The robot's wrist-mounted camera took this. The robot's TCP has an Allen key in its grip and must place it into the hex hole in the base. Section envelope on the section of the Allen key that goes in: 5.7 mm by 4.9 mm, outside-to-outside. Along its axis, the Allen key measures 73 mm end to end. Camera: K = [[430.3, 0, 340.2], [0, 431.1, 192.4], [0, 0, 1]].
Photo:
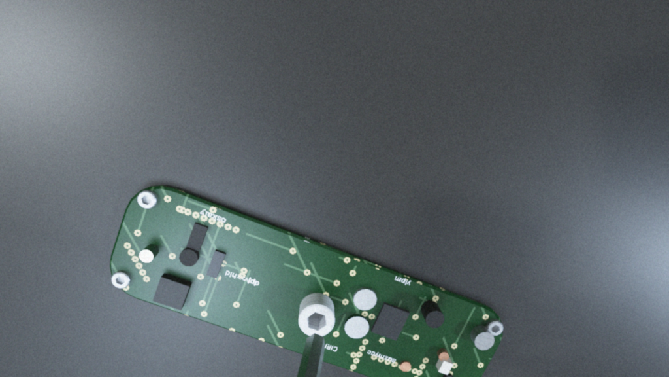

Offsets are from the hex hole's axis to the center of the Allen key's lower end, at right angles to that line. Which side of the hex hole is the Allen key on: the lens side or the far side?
the far side
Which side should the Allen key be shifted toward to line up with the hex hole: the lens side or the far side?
the lens side
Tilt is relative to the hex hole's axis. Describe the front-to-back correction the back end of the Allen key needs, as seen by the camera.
Leaning away from the camera
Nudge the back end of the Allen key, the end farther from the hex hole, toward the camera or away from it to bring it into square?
Away from it
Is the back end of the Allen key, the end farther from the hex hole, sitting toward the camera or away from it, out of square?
Toward the camera
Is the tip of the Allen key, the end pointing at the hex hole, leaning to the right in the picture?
Yes
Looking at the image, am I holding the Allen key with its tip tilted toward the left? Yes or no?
No
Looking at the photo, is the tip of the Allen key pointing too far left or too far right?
It's pointing too far right.
